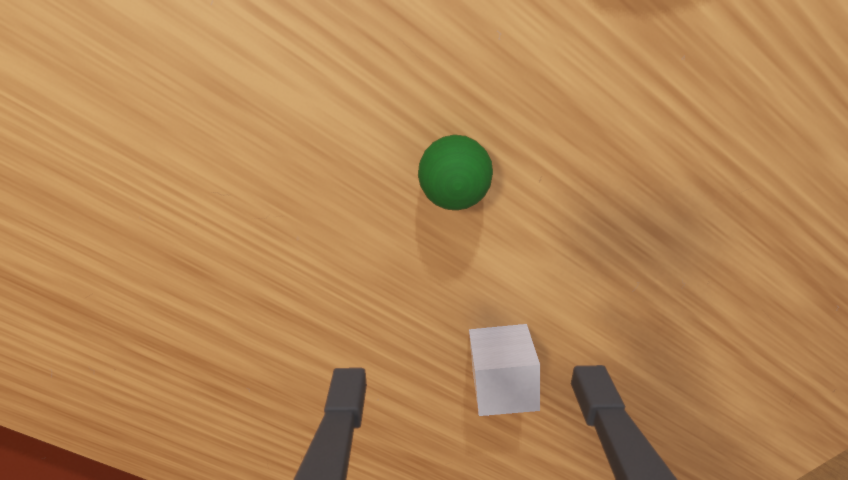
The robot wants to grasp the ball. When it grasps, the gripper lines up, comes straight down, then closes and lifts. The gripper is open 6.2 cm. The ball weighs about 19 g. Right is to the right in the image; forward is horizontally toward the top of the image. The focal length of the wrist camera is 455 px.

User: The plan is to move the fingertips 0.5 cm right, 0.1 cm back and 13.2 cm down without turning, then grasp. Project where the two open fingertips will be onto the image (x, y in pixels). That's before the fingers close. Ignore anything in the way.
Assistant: (399, 206) and (510, 205)

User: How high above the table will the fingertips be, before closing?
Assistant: 1.4 cm

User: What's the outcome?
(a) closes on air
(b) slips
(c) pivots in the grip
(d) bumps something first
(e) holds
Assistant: b

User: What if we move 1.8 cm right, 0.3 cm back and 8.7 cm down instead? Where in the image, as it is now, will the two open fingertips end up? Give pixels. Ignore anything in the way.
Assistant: (425, 247) and (556, 246)

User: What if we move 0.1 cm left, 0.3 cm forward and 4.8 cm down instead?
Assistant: (375, 281) and (533, 280)

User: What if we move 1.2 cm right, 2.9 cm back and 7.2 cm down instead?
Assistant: (412, 311) and (543, 310)
